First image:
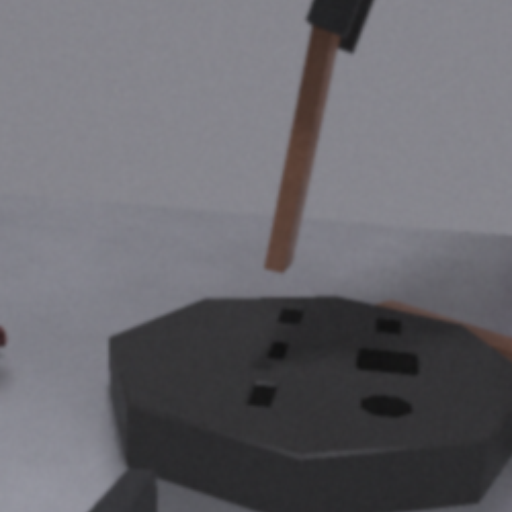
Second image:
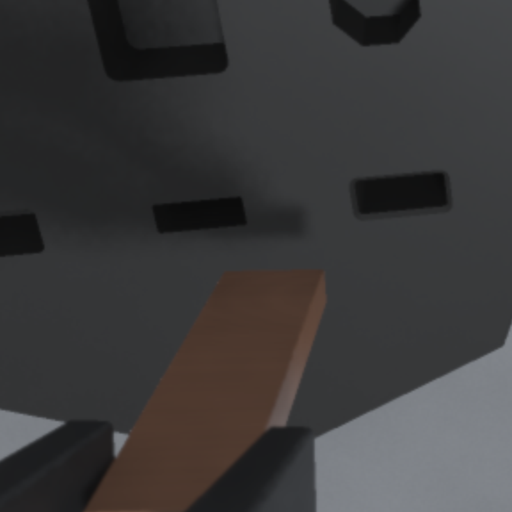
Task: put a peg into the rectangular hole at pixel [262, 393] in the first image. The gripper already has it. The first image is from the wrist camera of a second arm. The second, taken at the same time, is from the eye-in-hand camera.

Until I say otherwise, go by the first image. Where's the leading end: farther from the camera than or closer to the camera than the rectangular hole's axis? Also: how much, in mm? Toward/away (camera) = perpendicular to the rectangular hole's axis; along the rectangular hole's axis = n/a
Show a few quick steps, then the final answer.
The first image: leading end at (278, 265), rectangular hole at (262, 393)
The second image: leading end at (275, 287), rectangular hole at (401, 195)
Let g be the gap along the axis, d the offset away from the first image's camera, and s the offset to the right in the first image
s ≈ 2.6 mm
In the first image it looks 38.0 mm out along the axis: 0.92 g + 0.4 d = 38.0
In the second image it looks -19.3 mm across the axis (right is positive): -0.96 d - 0.26 s = -19.3
Solving: g = 32.9 mm, d = 19.4 mm
Final answer: 19.4 mm farther
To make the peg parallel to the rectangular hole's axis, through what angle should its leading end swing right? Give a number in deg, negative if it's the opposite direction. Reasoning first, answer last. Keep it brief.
Leading end at (278, 265)
50 mm back along its center line: (313, 92)
If it were straight, that would be at (288, 88)
The difference has a component of 25.2 px right
At about 3.65 px/mm, that's 25.2 / 3.65 = 6.9 mm
Its tail end leans asin(6.9 / 50) = 8° that way, so its leading end points left
Final answer: 8
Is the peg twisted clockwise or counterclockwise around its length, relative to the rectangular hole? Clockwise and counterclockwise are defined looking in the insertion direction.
Clockwise
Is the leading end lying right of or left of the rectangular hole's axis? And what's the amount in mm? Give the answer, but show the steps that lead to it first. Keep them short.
Leading end at (278, 265), rectangular hole at (262, 393)
Gap along the axis ≈ 33.0 mm
Pushed straight in, it lands at (272, 368)
Its miss has a component of 8.7 px right
Scale that way ≈ 3.36 px/mm
Offset = 8.7 / 3.36 = 2.6 mm
Final answer: 2.6 mm right
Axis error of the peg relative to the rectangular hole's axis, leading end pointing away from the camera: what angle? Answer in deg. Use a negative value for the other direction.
-1
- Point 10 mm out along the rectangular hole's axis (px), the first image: (264, 361)
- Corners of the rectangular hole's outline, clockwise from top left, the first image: (255, 381), (277, 383), (270, 406), (246, 403)
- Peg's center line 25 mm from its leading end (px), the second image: (248, 347)
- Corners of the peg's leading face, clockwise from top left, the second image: (223, 271), (324, 269), (326, 303), (226, 305)
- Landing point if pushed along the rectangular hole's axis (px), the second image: (293, 204)
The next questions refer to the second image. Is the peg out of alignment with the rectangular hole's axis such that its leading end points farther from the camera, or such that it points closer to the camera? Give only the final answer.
Farther
